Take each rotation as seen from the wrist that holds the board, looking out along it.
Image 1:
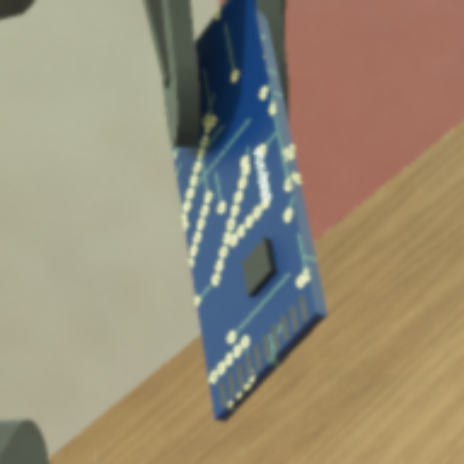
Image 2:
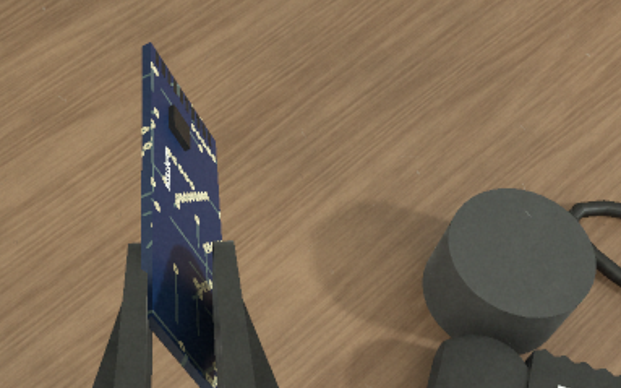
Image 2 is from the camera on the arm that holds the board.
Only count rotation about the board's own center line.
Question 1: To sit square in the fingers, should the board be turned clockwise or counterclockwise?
clockwise
